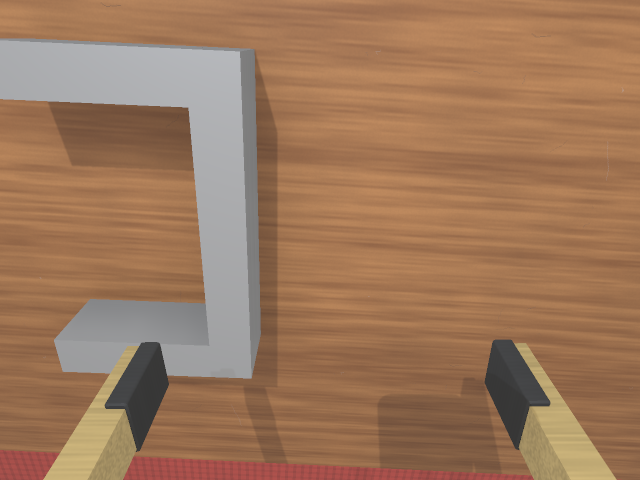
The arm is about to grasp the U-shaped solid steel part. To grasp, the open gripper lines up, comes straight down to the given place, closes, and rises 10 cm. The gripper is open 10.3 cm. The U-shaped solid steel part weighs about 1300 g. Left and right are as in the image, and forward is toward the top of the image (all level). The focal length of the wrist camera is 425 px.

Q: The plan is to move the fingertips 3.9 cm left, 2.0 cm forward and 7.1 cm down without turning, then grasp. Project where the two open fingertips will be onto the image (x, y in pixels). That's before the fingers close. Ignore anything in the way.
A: (124, 220) and (352, 218)

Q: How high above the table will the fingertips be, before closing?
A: 0.7 cm

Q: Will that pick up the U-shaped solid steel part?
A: Yes.

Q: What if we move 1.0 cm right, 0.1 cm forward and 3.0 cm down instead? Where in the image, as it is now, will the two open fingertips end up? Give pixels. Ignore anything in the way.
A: (216, 307) and (486, 305)

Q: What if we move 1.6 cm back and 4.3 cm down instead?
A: (204, 323) and (445, 321)

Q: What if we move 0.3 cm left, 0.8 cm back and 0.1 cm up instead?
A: (158, 386) and (475, 384)

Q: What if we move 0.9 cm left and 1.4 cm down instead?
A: (153, 336) and (449, 334)
